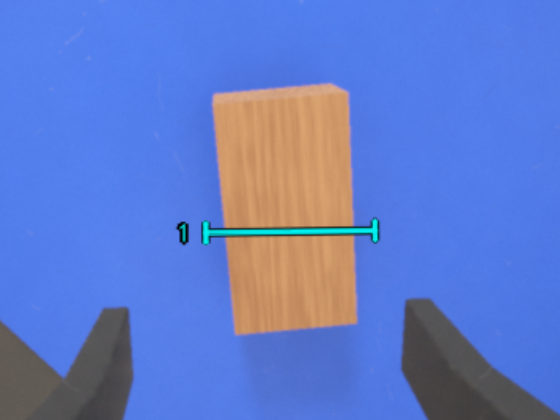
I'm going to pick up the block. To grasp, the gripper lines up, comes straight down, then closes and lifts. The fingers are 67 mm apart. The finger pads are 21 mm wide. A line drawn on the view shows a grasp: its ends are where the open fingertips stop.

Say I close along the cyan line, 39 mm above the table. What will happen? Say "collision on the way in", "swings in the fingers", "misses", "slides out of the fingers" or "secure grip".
misses
